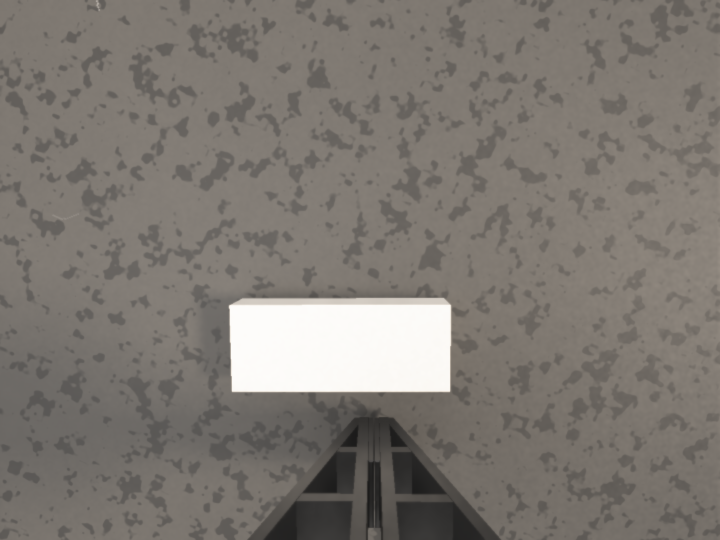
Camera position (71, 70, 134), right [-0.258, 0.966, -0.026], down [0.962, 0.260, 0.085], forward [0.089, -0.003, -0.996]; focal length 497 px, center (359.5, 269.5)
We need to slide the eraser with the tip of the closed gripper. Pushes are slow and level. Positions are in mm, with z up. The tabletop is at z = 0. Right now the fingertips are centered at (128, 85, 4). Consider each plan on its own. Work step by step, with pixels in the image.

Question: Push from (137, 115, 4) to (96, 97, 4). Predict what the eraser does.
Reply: Center of mass: (341, 343)
Path: (470, 505) to (448, 346)
Looking along the push, its line passes 28 mm right of the center of mass.
Pushing on the right turns it counterclockwise.
Answer: It slides, and turns counterclockwise by about 25° (seen from above).

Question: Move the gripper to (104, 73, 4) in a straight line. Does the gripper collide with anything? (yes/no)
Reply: Path of the gripper's tip: (374, 445) to (352, 349)
Height above the table: 4 mm to 4 mm
After 10 mm, a finger hits the eraser at (370, 391).
Answer: yes

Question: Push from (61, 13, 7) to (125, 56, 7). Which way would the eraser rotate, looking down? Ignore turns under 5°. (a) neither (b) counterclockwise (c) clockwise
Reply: Center of mass: (341, 343)
Path: (165, 131) to (270, 411)
Looking along the push, its line passes 24 mm right of the center of mass.
Pushing on the right turns it counterclockwise.
Answer: b

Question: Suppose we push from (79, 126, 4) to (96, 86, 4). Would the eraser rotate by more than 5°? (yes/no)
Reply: Center of mass: (341, 343)
Path: (571, 312) to (407, 332)
The line of the push goes through the center of mass.
That leaves almost no lever to turn it.
Answer: no

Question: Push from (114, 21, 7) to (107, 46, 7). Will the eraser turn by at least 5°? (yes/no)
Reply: Center of mass: (341, 343)
Path: (150, 336) to (247, 336)
Looking along the push, its line passes 2 mm left of the center of mass.
That leaves almost no lever to turn it.
Answer: no

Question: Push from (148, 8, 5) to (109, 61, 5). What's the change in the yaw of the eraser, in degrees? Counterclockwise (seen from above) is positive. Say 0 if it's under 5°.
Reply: Center of mass: (341, 343)
Path: (79, 440) to (303, 357)
The line of the push goes through the center of mass.
That leaves almost no lever to turn it.
Answer: 0
